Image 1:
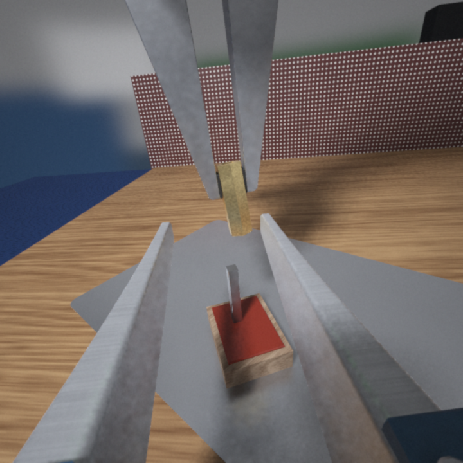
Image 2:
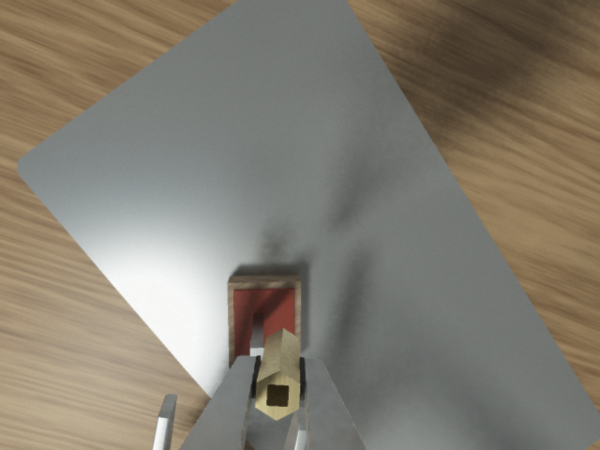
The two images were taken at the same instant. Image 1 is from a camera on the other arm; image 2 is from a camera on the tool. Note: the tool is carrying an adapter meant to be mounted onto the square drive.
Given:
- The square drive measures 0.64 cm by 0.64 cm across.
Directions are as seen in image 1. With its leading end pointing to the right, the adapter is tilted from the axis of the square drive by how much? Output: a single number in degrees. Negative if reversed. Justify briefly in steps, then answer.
Leading end at (241, 231)
30 mm back along its center line: (232, 186)
If it were straight, that would be at (237, 186)
The difference has a component of 5.5 px to the left
At about 1.69 px/mm, that's 5.5 / 1.69 = 3.3 mm
Its rear end leans asin(3.3 / 30) = 6° that way, so its leading end points to the right
So: 6
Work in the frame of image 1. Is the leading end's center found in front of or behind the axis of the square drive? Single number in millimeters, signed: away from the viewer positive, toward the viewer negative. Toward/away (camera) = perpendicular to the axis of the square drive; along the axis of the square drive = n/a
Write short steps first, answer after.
Image 1: leading end at (241, 231), square drive at (231, 267)
Image 2: leading end at (282, 345), square drive at (257, 354)
Let g be the gap along the axis, d the offset away from image 1's camera, and s the offset to the right in image 1
s ≈ 7.7 mm
In image 1 it looks 22.1 mm out along the axis: 0.82 g + 0.58 d - 0.02 s = 22.1
In image 2 it looks -3.4 mm out along the axis: 0.46 g - 0.87 d + 0.18 s = -3.4
Solving: g = 16.9 mm, d = 14.4 mm
So: 14.4
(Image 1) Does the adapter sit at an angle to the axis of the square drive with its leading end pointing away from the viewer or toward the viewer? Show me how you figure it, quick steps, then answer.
If it were straight, the adapter would be seen about 63° from end-on
It's seen about 69° from end-on
Its rear end leans 69 - 63 = 6° away from the viewer, so its leading end points toward the viewer
So: Toward
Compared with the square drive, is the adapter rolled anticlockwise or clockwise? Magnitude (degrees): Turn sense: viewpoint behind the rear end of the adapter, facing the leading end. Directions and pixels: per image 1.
Clockwise, 3 degrees
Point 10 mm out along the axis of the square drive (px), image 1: (230, 254)
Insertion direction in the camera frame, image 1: [0.08, 0.89, 0.45]
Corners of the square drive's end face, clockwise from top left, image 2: (250, 348), (263, 347), (263, 360), (250, 361)
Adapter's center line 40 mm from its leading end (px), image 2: (278, 390)
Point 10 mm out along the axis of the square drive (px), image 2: (256, 365)
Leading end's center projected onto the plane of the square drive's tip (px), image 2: (280, 329)
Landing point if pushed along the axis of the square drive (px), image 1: (242, 254)
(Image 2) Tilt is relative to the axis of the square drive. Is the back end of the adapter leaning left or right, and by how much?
Left, 4°
